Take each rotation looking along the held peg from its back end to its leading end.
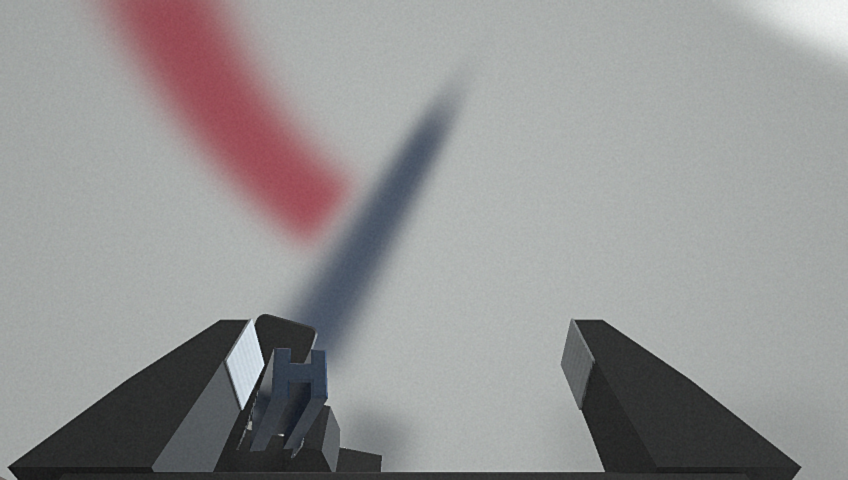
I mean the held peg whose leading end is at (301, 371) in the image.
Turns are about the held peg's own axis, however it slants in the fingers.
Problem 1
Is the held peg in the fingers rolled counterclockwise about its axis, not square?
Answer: No
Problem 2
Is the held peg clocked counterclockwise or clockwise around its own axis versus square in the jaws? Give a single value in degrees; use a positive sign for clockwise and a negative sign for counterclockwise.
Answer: 13
